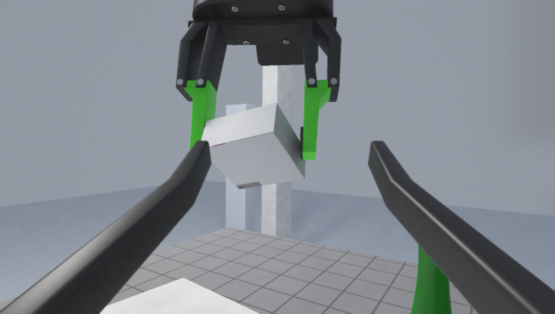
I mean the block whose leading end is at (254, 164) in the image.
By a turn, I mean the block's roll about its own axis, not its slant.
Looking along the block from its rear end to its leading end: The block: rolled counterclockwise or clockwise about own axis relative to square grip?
clockwise
